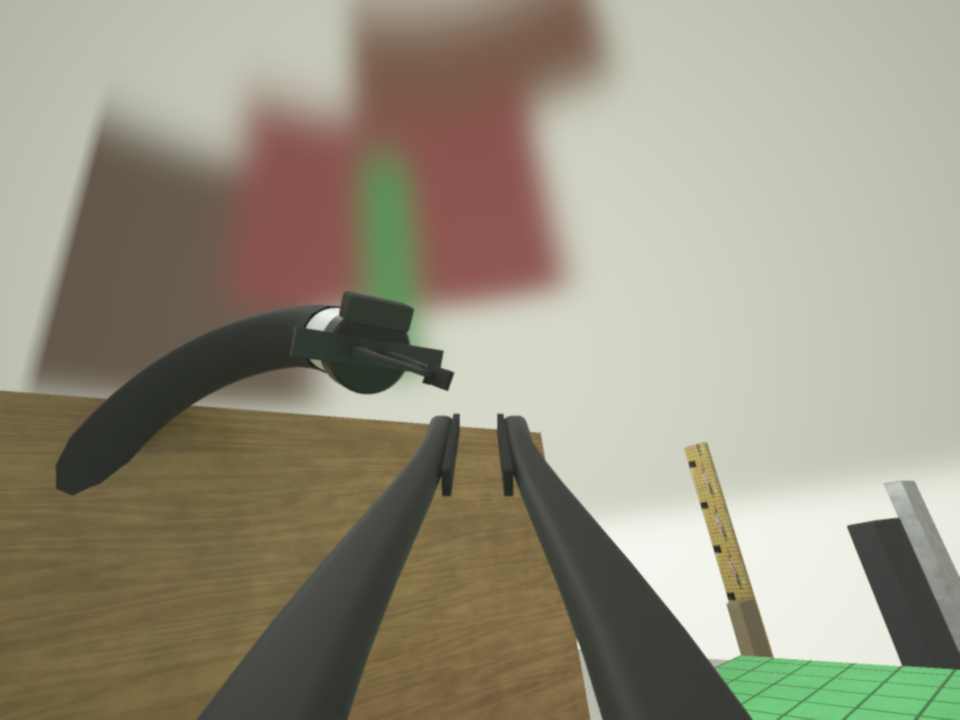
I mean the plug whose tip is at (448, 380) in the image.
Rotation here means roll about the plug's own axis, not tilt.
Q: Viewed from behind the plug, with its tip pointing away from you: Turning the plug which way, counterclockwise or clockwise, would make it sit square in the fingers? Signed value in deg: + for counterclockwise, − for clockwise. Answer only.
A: -10
